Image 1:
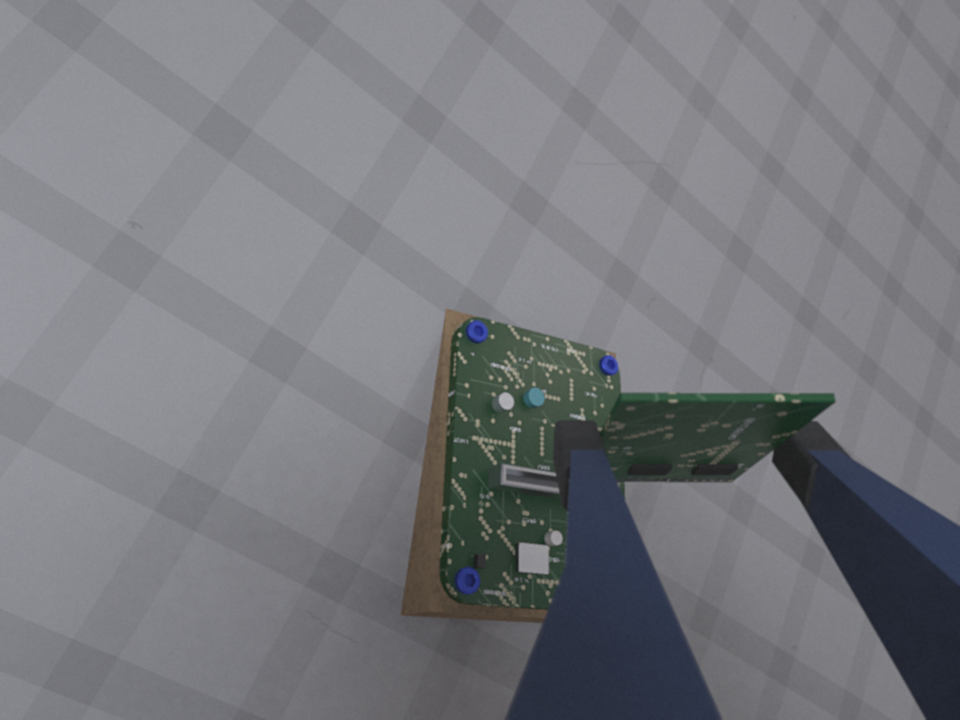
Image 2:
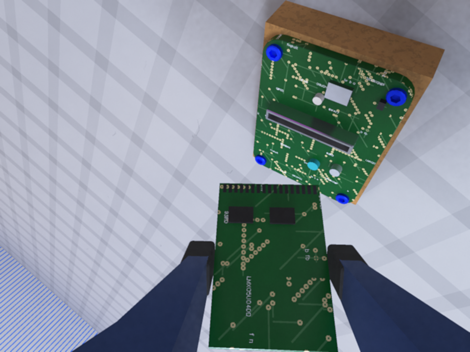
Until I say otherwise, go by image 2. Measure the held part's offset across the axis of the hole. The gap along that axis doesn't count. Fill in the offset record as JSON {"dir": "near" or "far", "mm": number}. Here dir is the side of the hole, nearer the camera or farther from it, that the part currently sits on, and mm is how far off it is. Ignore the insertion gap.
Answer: {"dir": "near", "mm": 4.4}
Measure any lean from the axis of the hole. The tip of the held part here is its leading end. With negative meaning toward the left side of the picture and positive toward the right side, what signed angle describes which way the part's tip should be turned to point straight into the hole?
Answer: +29°
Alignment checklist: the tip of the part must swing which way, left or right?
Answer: right
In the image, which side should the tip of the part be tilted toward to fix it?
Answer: Right
